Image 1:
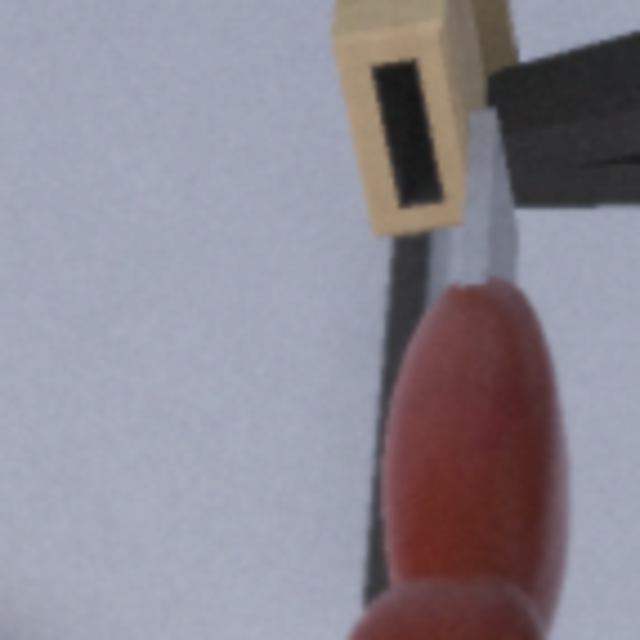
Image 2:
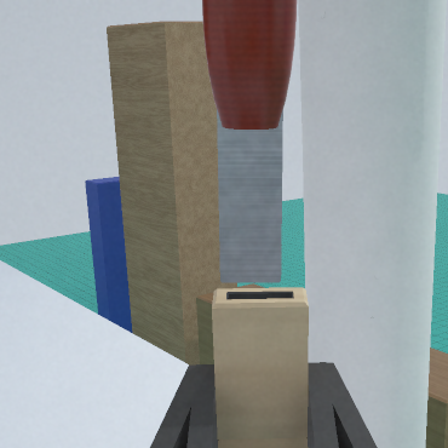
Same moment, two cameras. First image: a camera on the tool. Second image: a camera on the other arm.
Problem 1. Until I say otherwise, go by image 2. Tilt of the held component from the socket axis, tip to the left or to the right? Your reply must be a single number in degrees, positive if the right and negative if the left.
-1
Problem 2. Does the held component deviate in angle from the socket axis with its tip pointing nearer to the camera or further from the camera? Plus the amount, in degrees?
nearer, 1°
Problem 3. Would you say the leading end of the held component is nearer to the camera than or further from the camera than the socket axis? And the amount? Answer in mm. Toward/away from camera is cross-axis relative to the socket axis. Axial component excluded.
nearer, 4 mm
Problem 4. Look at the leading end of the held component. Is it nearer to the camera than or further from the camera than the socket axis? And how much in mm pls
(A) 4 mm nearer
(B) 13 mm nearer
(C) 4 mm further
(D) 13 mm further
A
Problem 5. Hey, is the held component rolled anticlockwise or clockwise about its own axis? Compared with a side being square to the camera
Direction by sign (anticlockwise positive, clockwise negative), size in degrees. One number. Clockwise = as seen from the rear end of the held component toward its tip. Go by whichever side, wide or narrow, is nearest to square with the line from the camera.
0
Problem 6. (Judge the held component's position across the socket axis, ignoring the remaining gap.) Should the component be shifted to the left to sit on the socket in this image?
No
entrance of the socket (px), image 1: (408, 134)
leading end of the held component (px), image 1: (495, 170)
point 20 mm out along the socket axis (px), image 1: (393, 355)
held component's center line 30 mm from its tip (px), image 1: (475, 535)
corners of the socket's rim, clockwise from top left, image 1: (373, 68), (414, 61), (441, 200), (401, 205)
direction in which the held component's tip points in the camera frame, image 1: [0.01, -0.52, 0.85]
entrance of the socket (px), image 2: (260, 295)
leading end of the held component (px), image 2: (250, 281)
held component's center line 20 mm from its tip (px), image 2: (249, 72)
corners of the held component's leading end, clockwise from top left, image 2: (220, 279), (280, 279), (281, 282), (220, 282)
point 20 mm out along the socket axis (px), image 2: (256, 101)
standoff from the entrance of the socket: 3 mm
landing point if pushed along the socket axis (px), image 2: (251, 308)
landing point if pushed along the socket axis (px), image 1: (495, 140)
